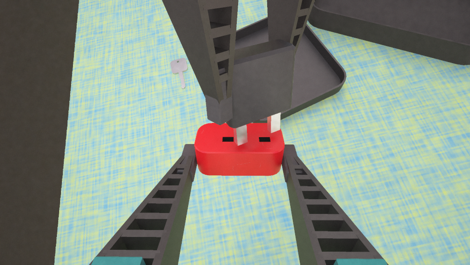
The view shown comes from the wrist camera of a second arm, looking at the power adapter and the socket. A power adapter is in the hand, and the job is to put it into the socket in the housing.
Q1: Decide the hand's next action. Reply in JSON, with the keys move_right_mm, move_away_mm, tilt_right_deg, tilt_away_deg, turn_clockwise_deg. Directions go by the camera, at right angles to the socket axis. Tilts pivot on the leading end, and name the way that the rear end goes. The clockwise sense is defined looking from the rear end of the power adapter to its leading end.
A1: {"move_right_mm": -6.8, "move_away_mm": -0.1, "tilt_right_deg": 4, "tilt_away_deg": -1, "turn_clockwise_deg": 26}
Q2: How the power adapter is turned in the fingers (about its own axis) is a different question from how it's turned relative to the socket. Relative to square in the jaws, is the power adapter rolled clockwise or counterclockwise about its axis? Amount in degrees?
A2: Clockwise, 22°
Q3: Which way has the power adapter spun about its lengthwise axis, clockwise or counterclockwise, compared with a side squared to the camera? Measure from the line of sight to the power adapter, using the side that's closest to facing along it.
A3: Counterclockwise
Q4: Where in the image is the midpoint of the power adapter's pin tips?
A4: (257, 136)
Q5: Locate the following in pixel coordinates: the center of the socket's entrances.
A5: (246, 139)
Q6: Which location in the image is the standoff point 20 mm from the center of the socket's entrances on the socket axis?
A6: (247, 111)
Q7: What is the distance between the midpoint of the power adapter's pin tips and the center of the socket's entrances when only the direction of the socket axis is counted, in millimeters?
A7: 3 mm
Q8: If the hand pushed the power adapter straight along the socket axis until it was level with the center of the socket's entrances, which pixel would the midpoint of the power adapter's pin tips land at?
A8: (257, 139)
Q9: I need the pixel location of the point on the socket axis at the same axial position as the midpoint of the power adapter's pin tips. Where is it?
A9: (246, 135)
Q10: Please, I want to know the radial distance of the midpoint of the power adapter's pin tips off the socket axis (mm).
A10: 7 mm
